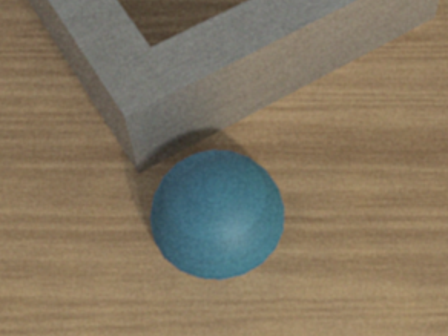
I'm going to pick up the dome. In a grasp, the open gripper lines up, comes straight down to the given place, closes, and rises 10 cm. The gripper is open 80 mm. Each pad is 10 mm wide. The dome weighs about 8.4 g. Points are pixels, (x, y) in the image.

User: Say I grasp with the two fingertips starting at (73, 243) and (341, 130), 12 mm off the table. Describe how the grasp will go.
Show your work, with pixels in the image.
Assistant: Way in: clear.
The fingers overlap it by 7 mm from their tips.
They meet a corner or a slope.
That's too steep for friction to hold.
Answer: It slips out of the fingers as they lift.
